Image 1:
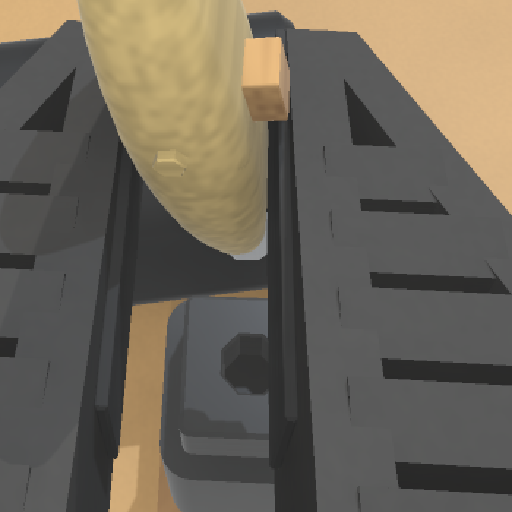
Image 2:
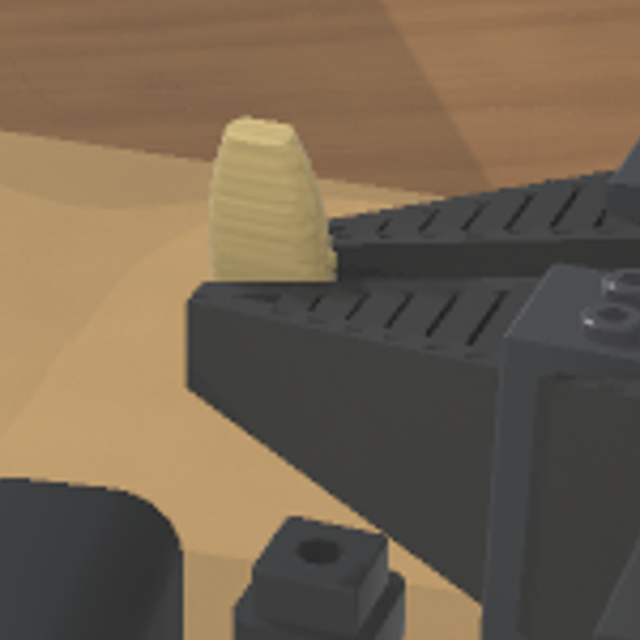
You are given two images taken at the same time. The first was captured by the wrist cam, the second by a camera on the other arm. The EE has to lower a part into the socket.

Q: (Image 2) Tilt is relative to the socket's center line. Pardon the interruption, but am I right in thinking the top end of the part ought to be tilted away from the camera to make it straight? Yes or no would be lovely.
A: Yes
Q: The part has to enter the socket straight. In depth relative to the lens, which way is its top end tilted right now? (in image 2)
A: Toward the lens
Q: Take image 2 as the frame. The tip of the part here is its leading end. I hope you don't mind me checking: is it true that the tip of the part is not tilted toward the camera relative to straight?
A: Yes
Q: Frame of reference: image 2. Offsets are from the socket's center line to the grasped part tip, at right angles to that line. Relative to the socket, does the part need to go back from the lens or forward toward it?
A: Forward toward the lens, 1 mm.
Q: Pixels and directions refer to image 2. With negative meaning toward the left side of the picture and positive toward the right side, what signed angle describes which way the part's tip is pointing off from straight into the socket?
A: +4.5°
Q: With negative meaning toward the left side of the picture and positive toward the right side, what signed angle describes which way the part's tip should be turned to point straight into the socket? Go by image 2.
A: -4.5°
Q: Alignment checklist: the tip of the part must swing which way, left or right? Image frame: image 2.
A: left
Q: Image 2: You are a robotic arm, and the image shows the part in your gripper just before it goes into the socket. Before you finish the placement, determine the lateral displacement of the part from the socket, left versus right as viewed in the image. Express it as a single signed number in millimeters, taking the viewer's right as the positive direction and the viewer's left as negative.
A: -4 mm
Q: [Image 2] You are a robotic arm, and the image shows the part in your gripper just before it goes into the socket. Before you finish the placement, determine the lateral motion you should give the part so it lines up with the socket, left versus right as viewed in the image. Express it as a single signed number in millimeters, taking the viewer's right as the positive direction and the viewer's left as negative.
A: +4 mm
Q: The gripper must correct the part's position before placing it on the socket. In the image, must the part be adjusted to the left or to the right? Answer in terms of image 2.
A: To the right
